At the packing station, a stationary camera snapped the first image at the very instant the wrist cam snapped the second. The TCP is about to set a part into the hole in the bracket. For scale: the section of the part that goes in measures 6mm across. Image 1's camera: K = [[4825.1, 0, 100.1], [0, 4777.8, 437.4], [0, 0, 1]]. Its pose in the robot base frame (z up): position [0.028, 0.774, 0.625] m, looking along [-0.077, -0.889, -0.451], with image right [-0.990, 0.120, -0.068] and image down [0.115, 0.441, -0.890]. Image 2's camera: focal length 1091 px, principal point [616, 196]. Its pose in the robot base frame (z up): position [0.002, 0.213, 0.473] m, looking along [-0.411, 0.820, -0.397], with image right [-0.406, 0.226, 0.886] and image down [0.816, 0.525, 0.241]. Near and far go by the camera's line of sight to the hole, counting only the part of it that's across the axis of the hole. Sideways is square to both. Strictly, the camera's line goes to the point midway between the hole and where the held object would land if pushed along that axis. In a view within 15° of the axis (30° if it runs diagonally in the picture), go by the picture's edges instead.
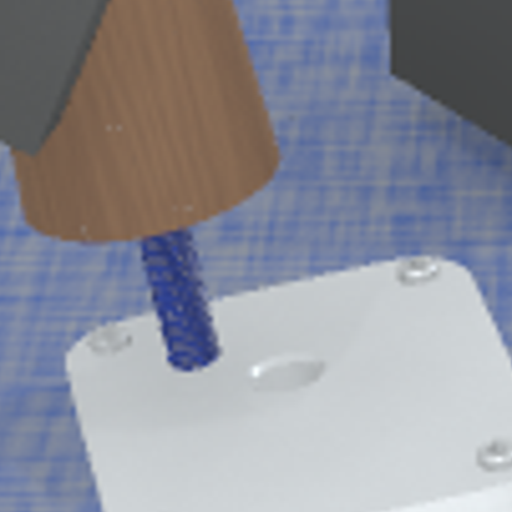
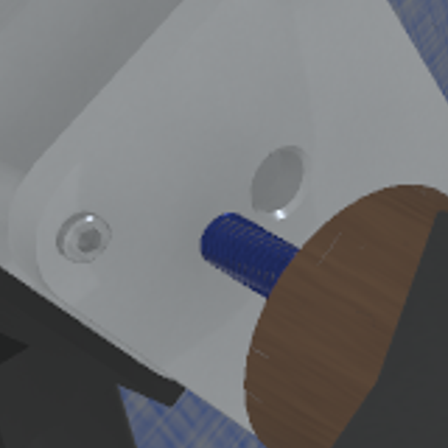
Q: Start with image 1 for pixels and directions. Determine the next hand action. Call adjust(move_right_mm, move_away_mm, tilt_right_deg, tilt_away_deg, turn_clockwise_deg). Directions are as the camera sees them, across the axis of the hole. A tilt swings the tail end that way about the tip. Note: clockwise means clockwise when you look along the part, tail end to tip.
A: adjust(9.5, -3.5, 2, -1, 0)
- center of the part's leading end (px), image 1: [195, 358]
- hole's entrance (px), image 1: [286, 372]
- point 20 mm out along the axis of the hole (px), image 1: [254, 211]
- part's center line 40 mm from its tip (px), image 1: [113, 32]
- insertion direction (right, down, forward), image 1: [0.19, 0.87, 0.46]
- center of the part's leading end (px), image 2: [222, 237]
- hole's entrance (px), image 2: [282, 183]
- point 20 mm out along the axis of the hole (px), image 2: [417, 247]
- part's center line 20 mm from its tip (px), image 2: [355, 316]
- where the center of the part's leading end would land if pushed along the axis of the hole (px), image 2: [209, 230]
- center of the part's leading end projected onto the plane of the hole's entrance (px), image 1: [198, 375]
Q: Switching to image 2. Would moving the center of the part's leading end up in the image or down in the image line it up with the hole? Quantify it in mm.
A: up, 8.0 mm
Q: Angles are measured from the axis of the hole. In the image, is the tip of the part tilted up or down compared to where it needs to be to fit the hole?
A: up
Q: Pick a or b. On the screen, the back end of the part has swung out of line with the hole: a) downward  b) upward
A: a
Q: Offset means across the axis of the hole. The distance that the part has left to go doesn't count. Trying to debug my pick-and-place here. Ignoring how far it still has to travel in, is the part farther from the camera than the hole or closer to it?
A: Closer
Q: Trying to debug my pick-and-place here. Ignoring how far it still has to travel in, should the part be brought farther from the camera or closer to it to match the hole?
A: Farther
